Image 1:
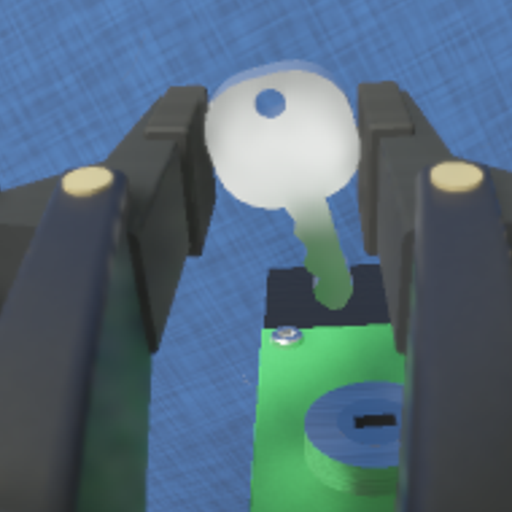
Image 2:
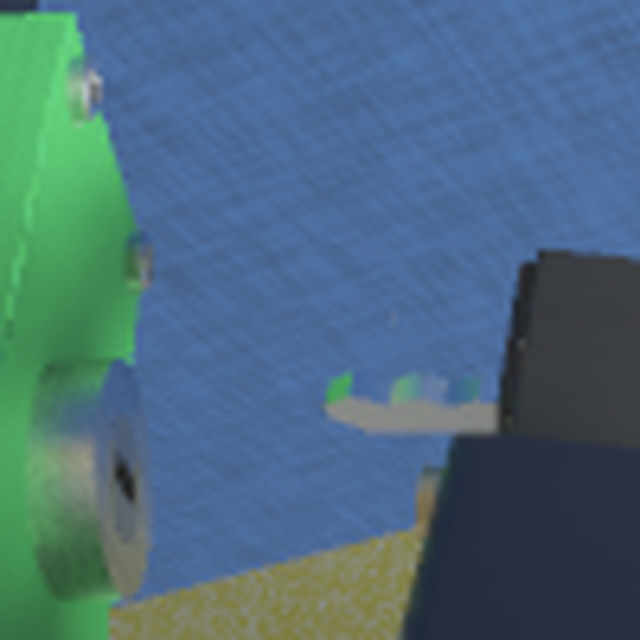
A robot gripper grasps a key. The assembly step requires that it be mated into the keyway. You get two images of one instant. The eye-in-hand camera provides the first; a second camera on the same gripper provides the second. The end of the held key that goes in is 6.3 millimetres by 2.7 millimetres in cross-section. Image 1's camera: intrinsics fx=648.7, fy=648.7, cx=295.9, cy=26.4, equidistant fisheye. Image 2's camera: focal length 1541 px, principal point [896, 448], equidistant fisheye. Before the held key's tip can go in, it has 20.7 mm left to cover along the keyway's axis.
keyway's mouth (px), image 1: [375, 421]
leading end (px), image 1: [337, 303]
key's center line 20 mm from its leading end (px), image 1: [302, 197]
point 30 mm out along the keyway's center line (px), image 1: [378, 258]
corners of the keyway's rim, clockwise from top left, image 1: [353, 416], [394, 413], [397, 425], [355, 428]
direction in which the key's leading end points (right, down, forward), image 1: [0.27, 0.92, 0.28]
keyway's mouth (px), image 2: [124, 478]
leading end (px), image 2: [330, 399]
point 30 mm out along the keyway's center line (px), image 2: [434, 467]
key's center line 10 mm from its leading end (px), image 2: [430, 401]
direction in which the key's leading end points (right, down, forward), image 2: [-1.00, -0.02, 0.05]
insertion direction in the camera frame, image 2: [-0.97, 0.04, -0.25]
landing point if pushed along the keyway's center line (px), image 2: [115, 408]
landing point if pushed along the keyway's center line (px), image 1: [337, 407]
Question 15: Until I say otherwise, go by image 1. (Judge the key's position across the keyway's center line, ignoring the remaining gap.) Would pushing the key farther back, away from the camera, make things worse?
Yes
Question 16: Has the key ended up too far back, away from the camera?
Yes
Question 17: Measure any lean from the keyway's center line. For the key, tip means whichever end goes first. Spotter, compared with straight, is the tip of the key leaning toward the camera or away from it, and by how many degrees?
Away from the camera, 13°
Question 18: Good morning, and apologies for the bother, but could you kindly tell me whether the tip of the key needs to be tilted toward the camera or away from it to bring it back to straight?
Toward
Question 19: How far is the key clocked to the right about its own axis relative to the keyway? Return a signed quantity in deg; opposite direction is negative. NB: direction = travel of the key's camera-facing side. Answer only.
-2
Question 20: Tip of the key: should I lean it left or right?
Left.
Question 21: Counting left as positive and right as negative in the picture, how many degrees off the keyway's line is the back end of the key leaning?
13°
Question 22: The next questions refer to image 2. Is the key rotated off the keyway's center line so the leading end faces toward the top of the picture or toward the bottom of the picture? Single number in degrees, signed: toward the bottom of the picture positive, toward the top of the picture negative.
-3
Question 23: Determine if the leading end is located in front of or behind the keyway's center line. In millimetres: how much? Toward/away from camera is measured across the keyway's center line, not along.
2.8 mm in front
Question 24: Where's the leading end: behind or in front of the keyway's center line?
in front
